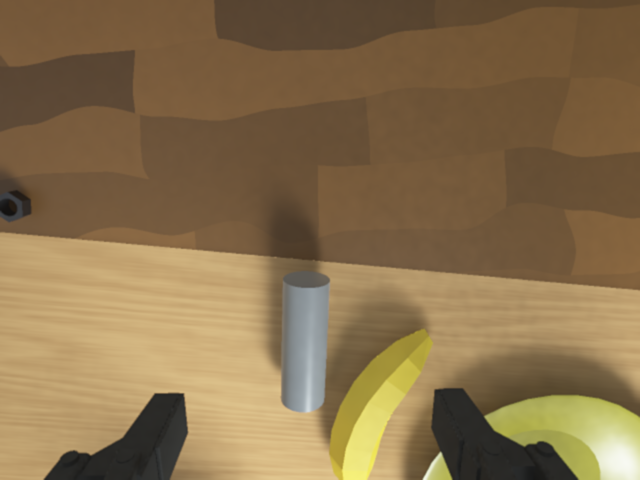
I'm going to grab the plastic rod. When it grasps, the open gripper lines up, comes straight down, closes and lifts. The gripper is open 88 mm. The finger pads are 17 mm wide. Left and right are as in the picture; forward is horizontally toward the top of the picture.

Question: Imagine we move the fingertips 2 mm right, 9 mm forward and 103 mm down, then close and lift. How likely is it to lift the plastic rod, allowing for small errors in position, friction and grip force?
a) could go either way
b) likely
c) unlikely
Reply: a

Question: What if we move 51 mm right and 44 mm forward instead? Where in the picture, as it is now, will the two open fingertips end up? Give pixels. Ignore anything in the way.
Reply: (330, 297) and (592, 294)

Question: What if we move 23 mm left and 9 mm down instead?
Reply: (132, 397) and (366, 393)

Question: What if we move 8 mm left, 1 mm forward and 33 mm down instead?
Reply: (190, 360) and (392, 357)
